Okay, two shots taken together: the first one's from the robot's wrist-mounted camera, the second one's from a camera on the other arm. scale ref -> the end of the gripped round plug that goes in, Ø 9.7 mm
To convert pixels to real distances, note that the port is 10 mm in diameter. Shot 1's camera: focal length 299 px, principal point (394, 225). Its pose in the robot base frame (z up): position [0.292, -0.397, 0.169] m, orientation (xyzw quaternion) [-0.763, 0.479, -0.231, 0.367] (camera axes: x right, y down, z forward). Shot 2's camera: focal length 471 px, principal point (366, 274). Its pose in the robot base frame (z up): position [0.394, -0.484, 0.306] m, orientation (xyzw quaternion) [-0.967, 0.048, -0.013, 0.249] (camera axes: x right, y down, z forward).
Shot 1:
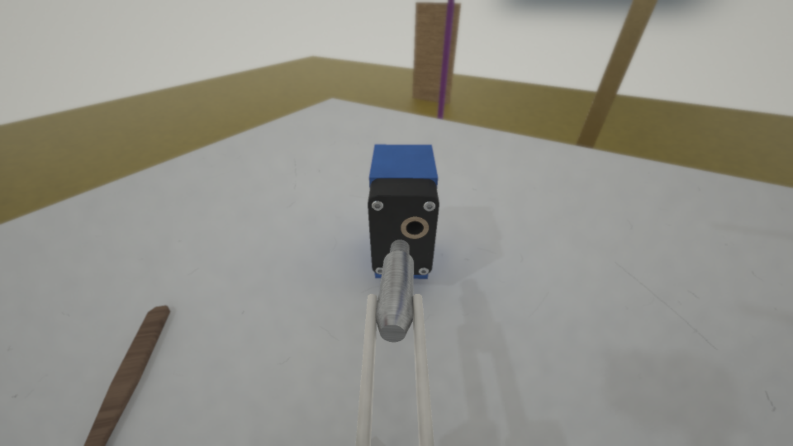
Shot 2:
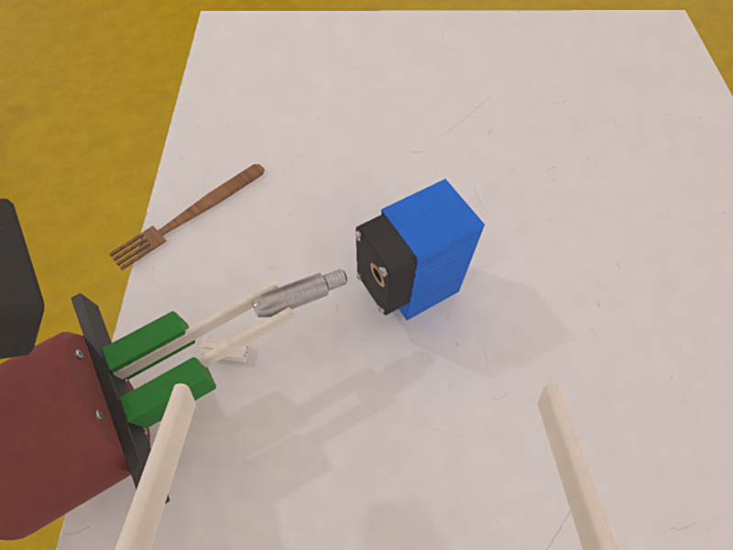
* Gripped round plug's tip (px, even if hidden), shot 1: (400, 246)
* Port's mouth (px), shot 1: (414, 228)
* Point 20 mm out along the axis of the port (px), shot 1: (416, 252)
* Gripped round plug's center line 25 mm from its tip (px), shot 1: (397, 278)
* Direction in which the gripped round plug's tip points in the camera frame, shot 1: [0.06, -0.51, 0.86]
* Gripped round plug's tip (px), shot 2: (344, 275)
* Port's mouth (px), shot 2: (377, 275)
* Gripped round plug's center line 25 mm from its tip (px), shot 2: (305, 290)
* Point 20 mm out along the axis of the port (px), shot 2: (347, 290)
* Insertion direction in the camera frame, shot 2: [0.86, -0.44, 0.25]
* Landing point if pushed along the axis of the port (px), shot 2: (370, 263)
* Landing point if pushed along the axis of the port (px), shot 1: (400, 225)
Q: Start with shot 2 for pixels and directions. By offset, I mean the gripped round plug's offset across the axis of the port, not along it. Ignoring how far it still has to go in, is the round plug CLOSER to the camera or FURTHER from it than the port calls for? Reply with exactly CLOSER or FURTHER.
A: FURTHER
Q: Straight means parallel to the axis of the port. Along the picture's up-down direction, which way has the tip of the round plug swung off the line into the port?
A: Downward
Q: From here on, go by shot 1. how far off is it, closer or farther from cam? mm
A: closer, 2 mm
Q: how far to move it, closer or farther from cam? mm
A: farther, 2 mm
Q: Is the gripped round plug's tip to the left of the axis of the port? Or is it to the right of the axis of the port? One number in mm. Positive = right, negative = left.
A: -8
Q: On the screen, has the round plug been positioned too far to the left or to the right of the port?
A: It has been positioned too far to the left.
